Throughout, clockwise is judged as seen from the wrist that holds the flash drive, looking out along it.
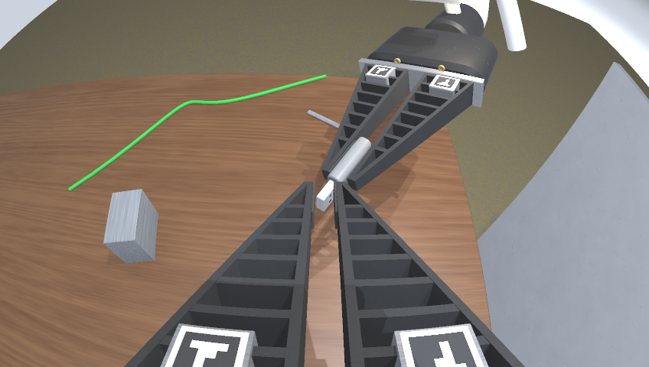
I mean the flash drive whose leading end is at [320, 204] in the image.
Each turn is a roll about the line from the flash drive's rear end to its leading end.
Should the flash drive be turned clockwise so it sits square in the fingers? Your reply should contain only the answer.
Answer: yes
